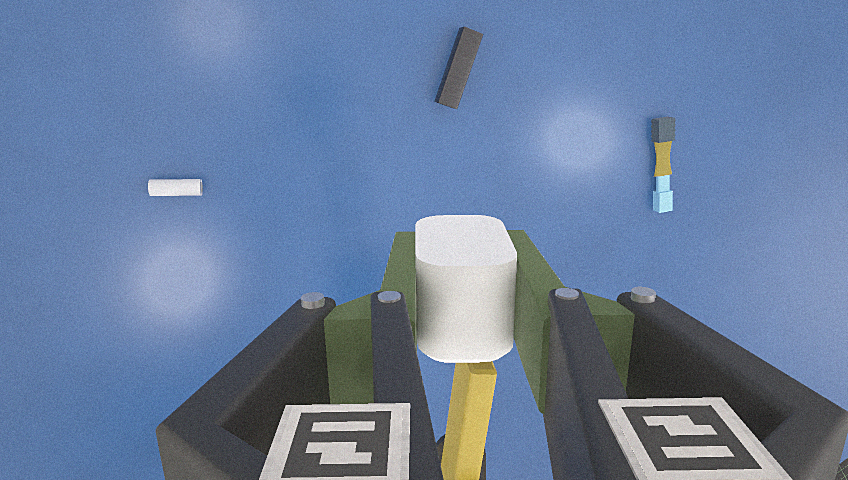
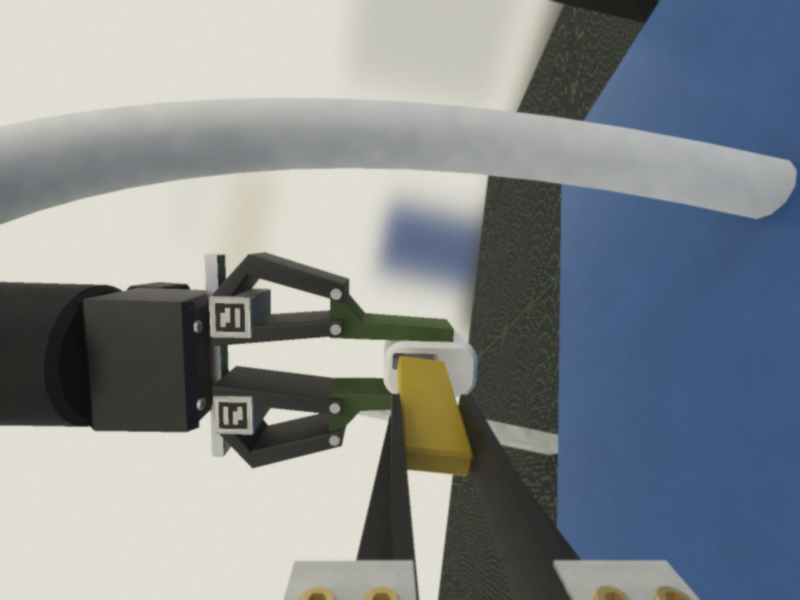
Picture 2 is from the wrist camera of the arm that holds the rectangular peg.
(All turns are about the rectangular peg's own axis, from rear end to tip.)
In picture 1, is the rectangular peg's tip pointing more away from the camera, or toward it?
Toward
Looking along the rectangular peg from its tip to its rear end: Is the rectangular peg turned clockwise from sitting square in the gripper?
No
